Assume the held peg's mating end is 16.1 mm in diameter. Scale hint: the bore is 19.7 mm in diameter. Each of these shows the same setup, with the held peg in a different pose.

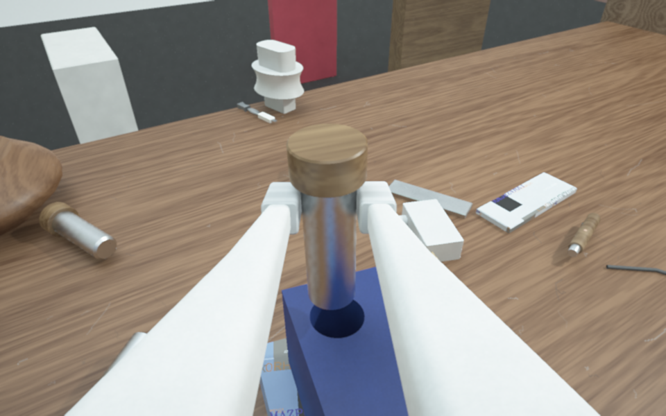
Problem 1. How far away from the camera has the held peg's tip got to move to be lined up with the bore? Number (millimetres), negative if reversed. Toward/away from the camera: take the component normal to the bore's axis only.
0
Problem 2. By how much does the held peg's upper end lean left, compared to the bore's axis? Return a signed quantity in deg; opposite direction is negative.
+1.1
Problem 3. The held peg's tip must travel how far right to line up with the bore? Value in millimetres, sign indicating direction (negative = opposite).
+2
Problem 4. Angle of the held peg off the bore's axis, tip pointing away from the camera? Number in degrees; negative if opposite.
+0.2
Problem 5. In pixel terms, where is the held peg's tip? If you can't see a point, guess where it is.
(331, 294)

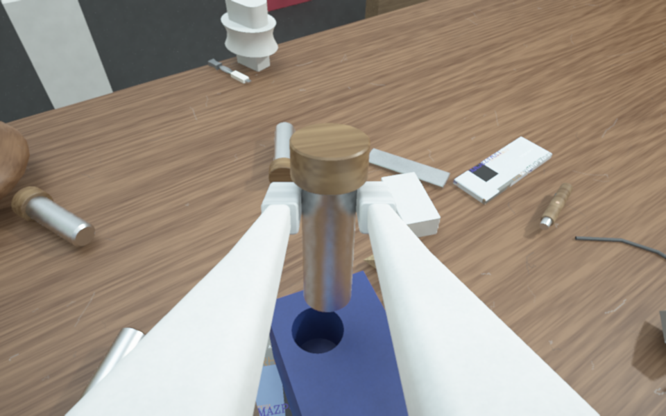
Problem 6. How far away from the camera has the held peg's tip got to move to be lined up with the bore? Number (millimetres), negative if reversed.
0
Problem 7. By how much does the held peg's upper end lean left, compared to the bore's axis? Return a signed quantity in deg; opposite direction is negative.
-0.9
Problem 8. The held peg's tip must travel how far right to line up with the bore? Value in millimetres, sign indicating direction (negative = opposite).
-4
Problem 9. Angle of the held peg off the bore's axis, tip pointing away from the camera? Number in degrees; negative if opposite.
-10.7
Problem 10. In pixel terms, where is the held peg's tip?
(327, 297)

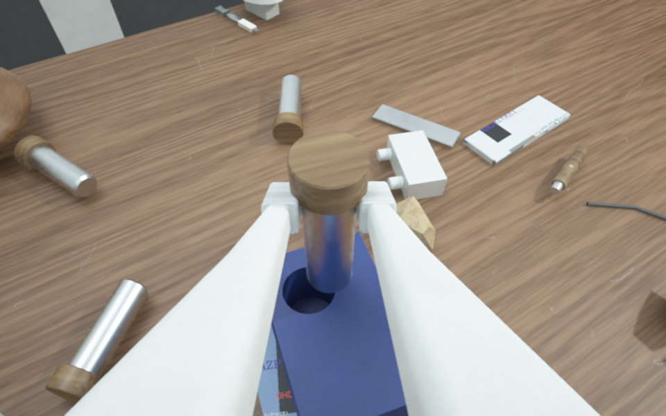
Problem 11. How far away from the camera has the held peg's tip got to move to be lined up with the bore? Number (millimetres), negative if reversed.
-1
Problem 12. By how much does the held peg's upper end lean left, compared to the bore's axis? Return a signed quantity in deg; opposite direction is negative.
0.0
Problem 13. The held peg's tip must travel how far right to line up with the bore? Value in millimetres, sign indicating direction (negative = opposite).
-8
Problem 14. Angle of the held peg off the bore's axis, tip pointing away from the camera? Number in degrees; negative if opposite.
0.0
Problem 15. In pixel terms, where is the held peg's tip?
(329, 275)

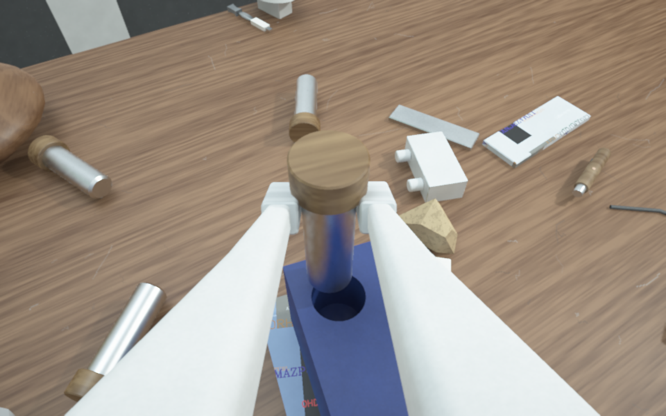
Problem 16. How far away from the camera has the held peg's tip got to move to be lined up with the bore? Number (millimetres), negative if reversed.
-6
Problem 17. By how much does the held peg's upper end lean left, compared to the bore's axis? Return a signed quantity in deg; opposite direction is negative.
0.0
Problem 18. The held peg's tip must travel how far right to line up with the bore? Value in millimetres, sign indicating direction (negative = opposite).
+3
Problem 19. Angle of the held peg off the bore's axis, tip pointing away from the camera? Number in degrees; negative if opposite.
0.0
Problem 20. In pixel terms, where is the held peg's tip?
(329, 274)

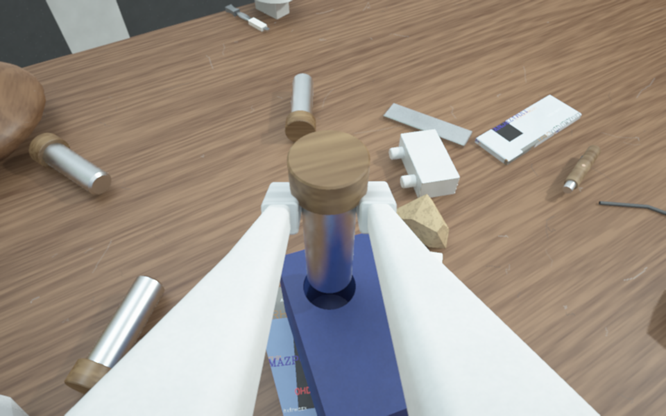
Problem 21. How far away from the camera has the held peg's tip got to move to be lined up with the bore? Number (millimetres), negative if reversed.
0
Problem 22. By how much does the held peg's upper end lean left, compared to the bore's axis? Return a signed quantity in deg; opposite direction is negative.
0.0
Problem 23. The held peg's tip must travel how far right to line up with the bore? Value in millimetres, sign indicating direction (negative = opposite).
0
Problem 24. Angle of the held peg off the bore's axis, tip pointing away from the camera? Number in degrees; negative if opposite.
0.0
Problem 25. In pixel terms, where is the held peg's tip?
(329, 275)
